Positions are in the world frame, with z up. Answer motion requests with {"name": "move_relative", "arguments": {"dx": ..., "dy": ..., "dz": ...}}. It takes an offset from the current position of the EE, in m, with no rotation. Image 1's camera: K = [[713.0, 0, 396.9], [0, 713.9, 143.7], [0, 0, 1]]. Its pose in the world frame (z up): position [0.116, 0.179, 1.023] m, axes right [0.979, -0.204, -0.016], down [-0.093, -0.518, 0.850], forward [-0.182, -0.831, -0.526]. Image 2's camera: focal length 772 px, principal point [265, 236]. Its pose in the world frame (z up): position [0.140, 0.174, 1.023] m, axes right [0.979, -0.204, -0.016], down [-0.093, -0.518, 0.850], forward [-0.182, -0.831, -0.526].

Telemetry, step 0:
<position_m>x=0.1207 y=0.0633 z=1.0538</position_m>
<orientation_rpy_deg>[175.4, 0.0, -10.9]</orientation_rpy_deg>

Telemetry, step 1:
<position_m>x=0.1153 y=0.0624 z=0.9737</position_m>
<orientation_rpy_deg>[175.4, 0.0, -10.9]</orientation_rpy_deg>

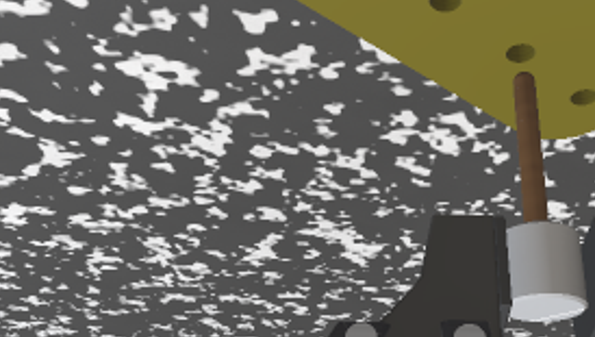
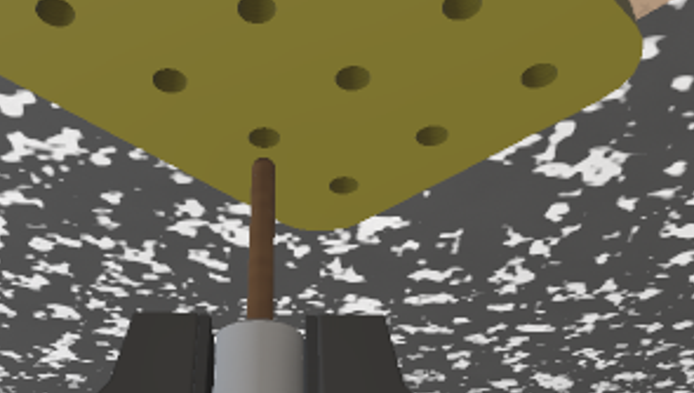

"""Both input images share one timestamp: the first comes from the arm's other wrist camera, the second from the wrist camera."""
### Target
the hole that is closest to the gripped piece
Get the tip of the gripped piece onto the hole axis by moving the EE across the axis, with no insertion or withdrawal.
{"name": "move_relative", "arguments": {"dx": -0.0001, "dy": -0.0007, "dz": 0.0000}}
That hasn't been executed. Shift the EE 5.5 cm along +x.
{"name": "move_relative", "arguments": {"dx": 0.0550, "dy": 0.0000, "dz": 0.0000}}
